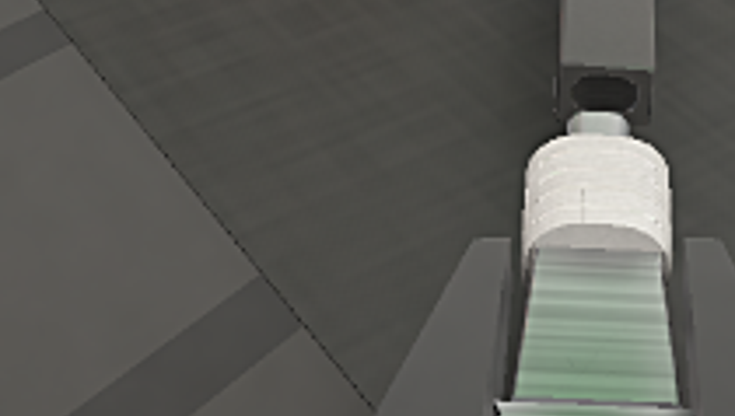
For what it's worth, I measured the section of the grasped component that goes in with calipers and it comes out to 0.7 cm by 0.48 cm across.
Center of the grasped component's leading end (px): [598, 127]
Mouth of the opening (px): [604, 95]
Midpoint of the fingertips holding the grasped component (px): [597, 260]
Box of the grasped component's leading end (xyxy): [567, 110, 628, 143]
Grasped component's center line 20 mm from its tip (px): [596, 254]
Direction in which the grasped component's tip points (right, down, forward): [0.00, -0.60, 0.80]
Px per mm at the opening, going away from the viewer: 6.6
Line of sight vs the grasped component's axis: 40 degrees
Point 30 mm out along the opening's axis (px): [603, 281]
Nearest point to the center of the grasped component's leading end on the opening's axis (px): [604, 136]
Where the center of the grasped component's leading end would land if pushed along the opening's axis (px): [598, 86]
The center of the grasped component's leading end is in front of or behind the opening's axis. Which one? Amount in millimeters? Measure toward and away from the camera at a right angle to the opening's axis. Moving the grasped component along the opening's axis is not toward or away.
1.4 mm in front
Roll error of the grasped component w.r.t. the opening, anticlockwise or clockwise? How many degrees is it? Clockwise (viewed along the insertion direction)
2 degrees anticlockwise
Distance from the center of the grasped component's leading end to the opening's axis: 1.5 mm
